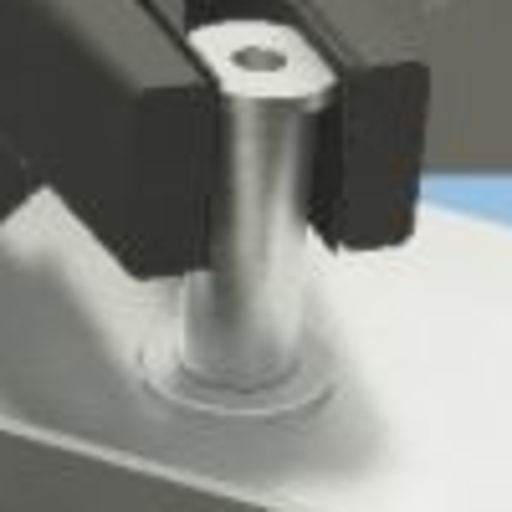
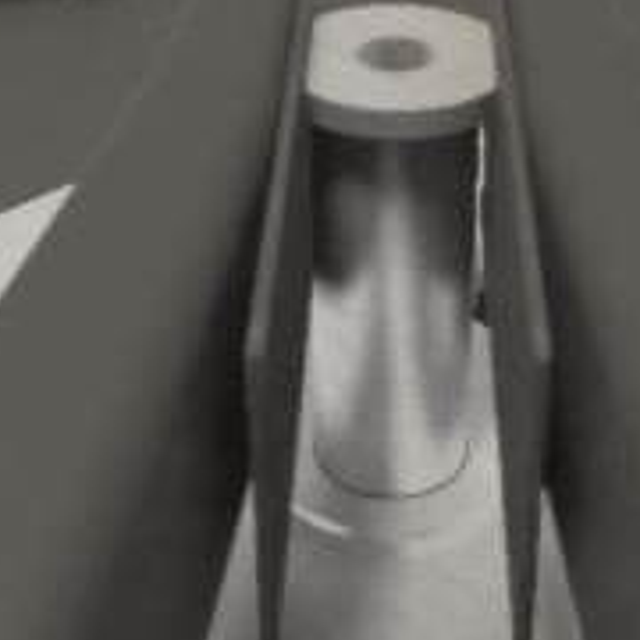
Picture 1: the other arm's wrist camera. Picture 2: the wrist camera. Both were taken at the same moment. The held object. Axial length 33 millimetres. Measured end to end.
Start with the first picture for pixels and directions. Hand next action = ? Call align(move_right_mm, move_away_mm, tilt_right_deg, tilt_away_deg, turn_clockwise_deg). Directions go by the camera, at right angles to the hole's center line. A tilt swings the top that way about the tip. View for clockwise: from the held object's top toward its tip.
align(0.0, 0.0, 0, 0, 0)
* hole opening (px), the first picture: [238, 358]
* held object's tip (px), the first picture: [238, 357]
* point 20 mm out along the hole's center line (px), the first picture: [250, 181]
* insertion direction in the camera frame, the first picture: [-0.14, 0.85, 0.51]
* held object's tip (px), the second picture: [391, 442]
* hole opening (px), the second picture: [391, 444]
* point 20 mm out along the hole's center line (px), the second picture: [393, 222]
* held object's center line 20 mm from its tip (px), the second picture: [394, 219]
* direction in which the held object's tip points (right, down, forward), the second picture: [-0.01, 0.89, 0.46]
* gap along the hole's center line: 0.2 mm
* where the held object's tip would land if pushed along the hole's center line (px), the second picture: [391, 444]
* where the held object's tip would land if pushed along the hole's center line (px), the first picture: [238, 358]
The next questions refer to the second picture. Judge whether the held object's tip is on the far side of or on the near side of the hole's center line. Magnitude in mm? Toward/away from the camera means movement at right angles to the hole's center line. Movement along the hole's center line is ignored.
0.0 mm
